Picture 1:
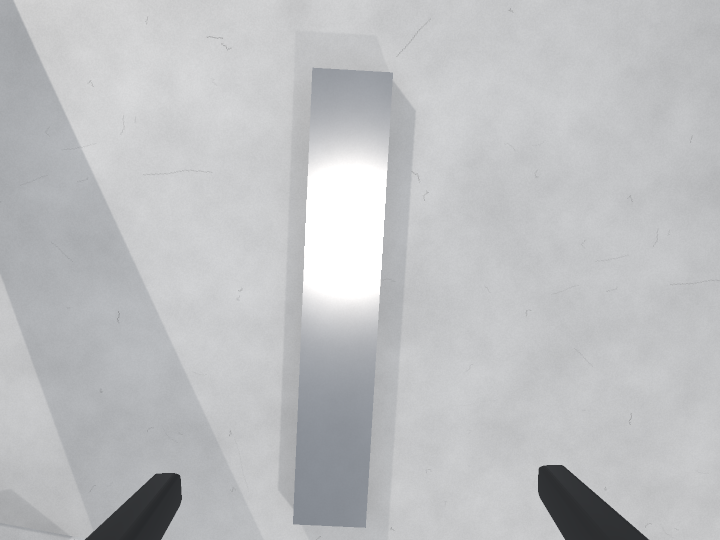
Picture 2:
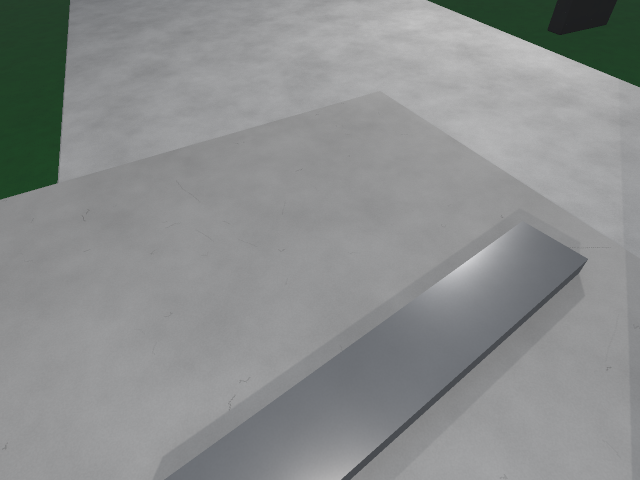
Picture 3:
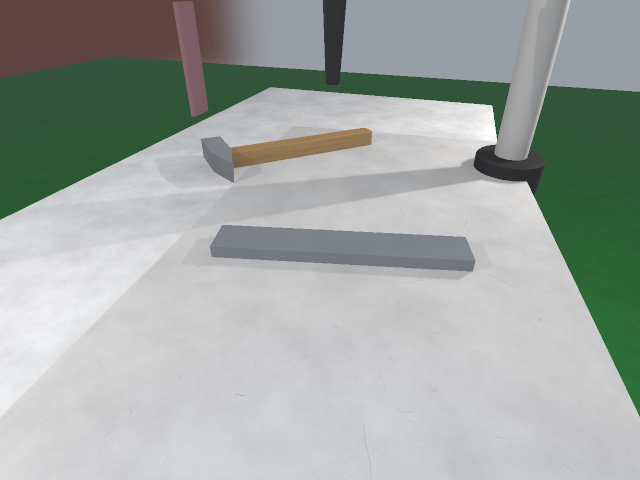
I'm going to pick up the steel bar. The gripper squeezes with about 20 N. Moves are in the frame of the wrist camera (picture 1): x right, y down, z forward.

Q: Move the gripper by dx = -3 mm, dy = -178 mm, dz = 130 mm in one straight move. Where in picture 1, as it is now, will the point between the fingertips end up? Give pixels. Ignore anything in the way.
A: [353, 6]

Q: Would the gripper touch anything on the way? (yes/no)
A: no
